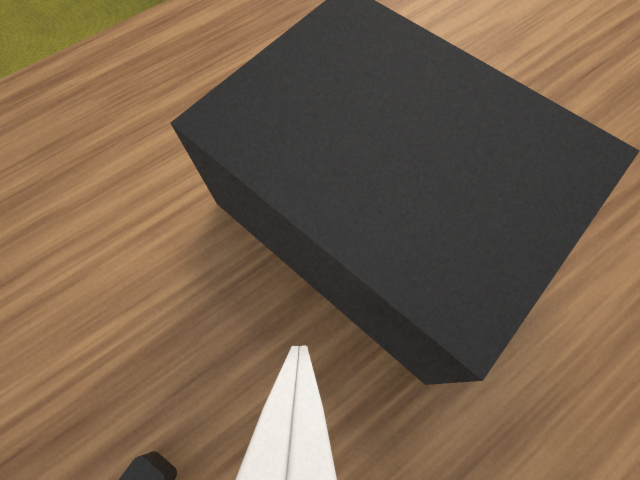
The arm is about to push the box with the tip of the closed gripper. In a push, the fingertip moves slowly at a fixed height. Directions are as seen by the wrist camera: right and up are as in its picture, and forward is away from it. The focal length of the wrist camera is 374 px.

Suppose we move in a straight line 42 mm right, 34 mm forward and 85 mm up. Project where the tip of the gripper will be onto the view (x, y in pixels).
[389, 158]

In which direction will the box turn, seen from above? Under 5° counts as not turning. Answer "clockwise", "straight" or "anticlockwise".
straight

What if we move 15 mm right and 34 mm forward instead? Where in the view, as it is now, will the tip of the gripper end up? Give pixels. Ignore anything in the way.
[334, 330]

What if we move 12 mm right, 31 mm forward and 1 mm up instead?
[327, 329]

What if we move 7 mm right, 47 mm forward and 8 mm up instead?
[318, 310]

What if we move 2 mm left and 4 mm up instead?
[295, 341]

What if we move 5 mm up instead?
[299, 338]

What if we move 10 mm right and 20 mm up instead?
[323, 301]

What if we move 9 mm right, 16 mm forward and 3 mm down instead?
[322, 346]
